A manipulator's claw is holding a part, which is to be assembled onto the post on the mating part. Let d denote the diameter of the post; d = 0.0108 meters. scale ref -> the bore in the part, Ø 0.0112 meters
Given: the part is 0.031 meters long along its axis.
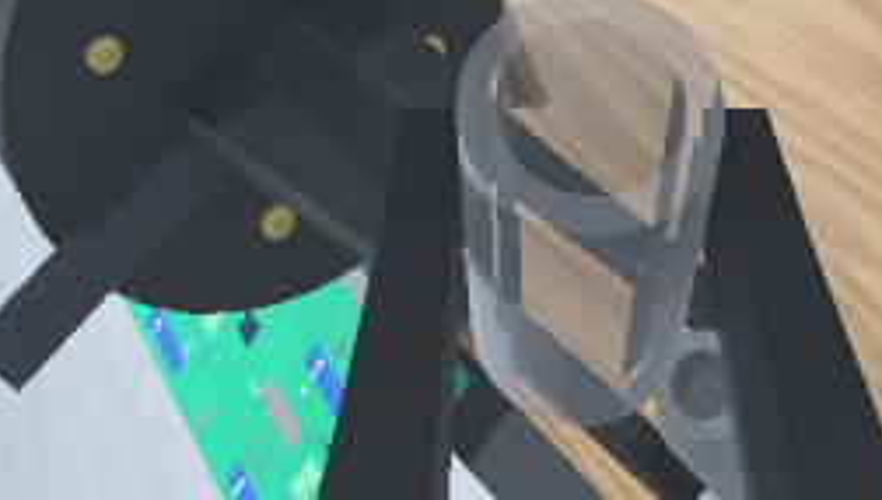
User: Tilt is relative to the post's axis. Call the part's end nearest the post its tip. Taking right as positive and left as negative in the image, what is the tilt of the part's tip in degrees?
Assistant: -19.1°
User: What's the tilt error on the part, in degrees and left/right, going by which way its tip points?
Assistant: 19.1° left
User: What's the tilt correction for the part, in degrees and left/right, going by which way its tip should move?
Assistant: 19.1° right
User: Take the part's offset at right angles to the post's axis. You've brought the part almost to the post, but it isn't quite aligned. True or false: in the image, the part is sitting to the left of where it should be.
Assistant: True
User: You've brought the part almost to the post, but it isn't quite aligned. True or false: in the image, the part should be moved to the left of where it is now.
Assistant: False
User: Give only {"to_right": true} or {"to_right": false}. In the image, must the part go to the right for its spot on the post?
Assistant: {"to_right": true}
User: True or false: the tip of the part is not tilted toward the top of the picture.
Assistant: True
